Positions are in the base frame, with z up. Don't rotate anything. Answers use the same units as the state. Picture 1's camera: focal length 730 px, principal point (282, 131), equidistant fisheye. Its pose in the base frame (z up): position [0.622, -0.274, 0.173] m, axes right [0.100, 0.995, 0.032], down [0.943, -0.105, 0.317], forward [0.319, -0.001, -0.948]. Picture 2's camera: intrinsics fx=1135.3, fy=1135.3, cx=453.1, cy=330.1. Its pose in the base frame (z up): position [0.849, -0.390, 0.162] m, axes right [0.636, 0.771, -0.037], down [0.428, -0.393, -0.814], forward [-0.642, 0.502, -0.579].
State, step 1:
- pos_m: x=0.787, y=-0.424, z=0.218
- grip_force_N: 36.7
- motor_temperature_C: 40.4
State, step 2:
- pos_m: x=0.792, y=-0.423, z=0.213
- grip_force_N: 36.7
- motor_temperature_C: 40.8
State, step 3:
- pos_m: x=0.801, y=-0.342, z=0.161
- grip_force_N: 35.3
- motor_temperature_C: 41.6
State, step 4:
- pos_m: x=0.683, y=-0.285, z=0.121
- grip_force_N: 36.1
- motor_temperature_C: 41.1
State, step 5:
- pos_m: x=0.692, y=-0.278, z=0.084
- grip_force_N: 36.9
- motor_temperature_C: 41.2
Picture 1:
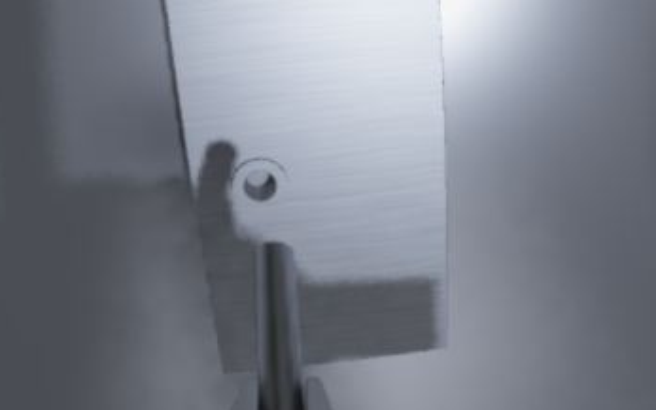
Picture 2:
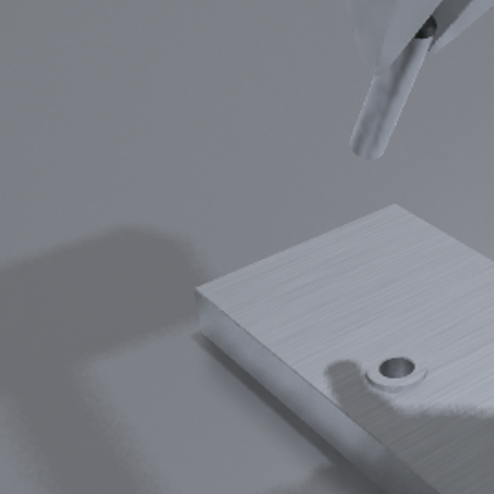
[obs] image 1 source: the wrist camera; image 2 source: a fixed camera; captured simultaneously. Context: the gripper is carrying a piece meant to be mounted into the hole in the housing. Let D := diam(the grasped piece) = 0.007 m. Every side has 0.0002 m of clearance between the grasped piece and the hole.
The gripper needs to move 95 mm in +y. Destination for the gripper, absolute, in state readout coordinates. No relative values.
x=0.692, y=-0.183, z=0.084

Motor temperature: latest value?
41.2 C

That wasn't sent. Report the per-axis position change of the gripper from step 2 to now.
x=-0.100, y=0.145, z=-0.129

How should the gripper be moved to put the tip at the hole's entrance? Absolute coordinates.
x=0.700, y=-0.281, z=0.036
